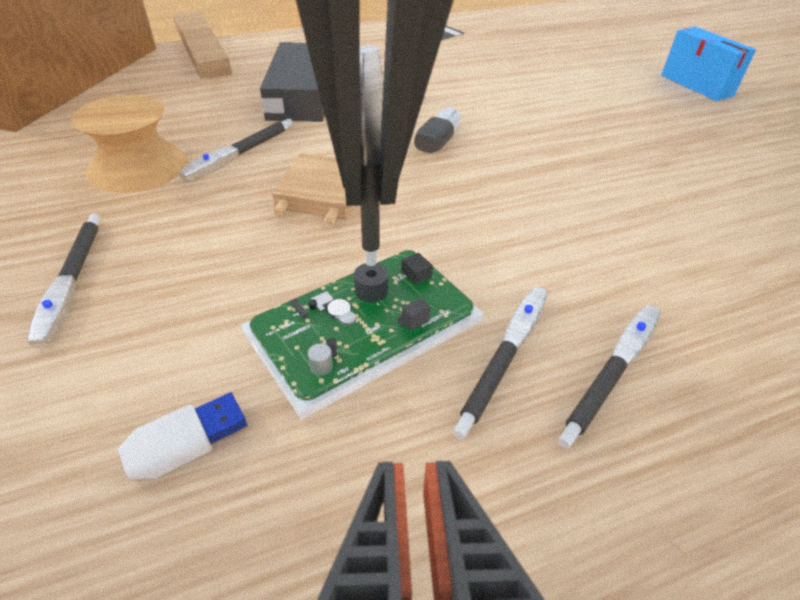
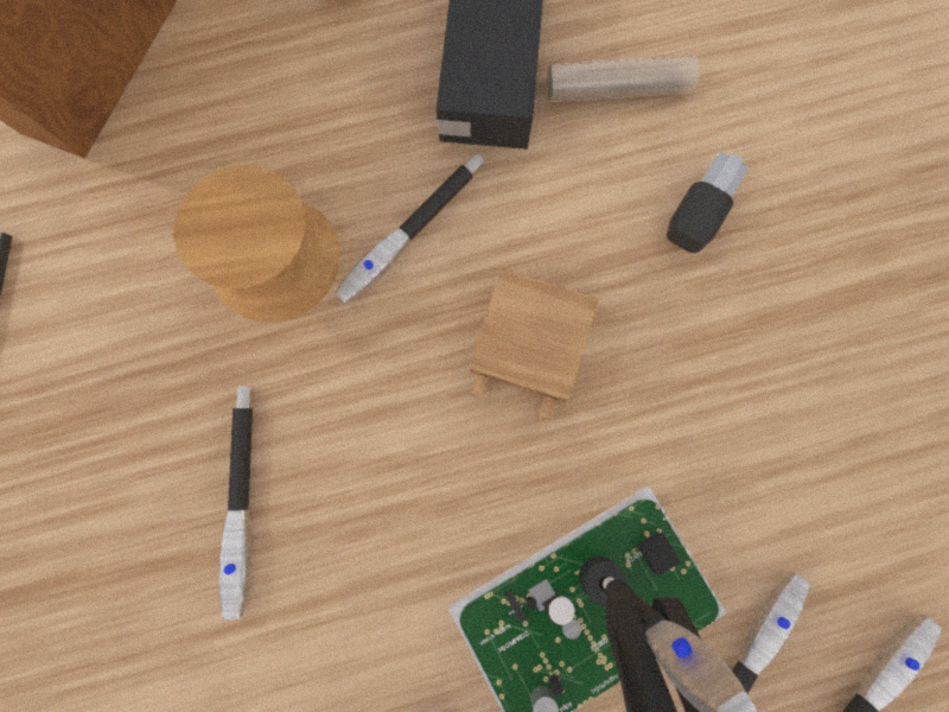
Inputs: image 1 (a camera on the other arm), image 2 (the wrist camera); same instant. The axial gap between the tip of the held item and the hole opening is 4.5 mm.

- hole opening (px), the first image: (371, 273)
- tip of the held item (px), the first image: (371, 262)
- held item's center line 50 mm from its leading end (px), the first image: (368, 133)
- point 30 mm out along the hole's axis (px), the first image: (369, 204)
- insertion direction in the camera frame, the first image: [-0.02, 0.71, 0.70]
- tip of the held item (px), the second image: (609, 584)
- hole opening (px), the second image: (605, 584)
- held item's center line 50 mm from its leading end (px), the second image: (676, 650)
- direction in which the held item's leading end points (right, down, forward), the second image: [0.00, 0.18, 0.98]
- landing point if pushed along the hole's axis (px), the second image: (605, 580)
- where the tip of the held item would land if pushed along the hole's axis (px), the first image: (371, 271)

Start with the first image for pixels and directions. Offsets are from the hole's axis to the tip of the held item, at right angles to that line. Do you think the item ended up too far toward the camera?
No

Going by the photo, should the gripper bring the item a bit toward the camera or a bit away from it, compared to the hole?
A bit toward the camera, 1.0 mm.

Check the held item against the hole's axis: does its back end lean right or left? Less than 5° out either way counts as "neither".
neither
